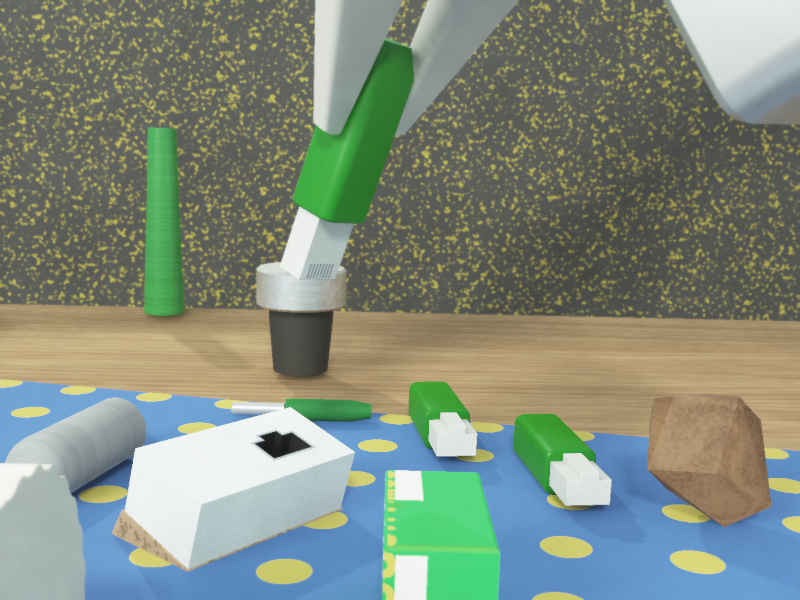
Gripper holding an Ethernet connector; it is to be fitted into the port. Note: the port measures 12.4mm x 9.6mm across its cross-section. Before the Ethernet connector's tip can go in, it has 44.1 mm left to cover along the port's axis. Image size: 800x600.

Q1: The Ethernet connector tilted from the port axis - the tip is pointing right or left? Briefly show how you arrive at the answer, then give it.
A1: Tip at [307, 273]
50 mm back along its center line: [379, 58]
If it were straight, that would be at [357, 52]
The difference has a component of 23.4 px right
At about 4.81 px/mm, that's 23.4 / 4.81 = 4.9 mm
Its tail end leans asin(4.9 / 50) = 6° that way, so its tip points left
Answer: left
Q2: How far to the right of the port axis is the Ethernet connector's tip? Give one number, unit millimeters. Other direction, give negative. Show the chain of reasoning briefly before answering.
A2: Tip at [307, 273], port at [283, 445]
Gap along the axis ≈ 44.1 mm
Pushed straight in, it lands at [269, 441]
Its miss has a component of 14.2 px left
Scale that way ≈ 4.16 px/mm
Offset = 14.2 / 4.16 = 3.4 mm
Answer: -3.4
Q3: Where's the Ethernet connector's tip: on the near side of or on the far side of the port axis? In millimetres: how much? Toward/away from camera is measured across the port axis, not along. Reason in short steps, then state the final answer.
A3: Tip at [307, 273], port at [283, 445]
Gap along the axis ≈ 44.1 mm
Pushed straight in, it lands at [269, 441]
Its miss has a component of 0.4 px to the far side
Scale that way ≈ 2.07 px/mm
Offset = 0.4 / 2.07 = 0.2 mm
Answer: 0.2 mm to the far side
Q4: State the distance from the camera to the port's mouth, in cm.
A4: 23.3 cm
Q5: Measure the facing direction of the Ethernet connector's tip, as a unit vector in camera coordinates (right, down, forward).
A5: [-0.33, 0.89, 0.30]
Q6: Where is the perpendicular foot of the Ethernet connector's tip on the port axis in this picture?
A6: [322, 277]
